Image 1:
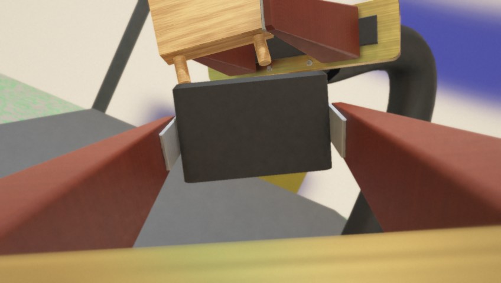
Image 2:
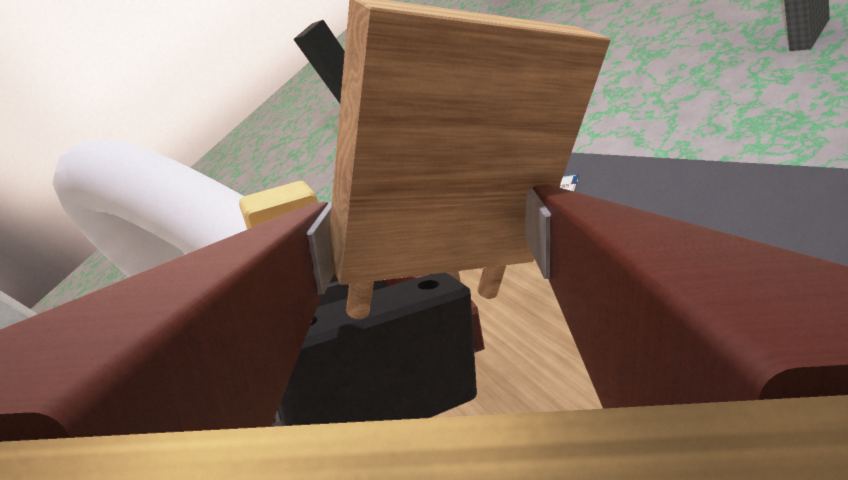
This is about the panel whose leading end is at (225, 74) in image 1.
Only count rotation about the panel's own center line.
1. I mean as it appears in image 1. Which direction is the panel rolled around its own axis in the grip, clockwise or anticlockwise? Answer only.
clockwise
